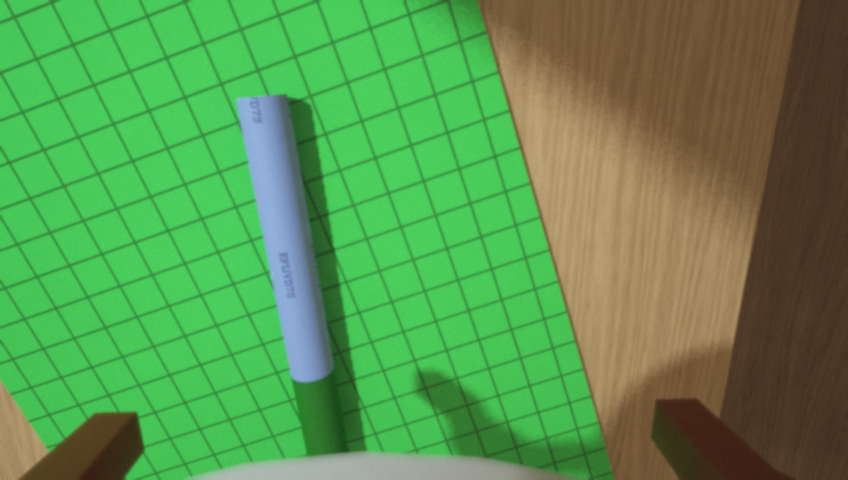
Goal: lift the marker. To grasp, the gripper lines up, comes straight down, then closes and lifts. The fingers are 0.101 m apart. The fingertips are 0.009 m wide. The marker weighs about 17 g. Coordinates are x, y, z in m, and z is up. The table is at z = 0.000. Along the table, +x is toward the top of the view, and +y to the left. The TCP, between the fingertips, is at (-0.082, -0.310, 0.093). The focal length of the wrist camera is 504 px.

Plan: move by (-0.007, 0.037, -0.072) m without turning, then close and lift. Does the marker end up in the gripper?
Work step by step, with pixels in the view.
Open fingertips: (144, 312) and (445, 306)
Their height above the table: 0.021 m
Way in: clear.
Between the pads: nothing. They close 0.005 m short of it.
Answer: No
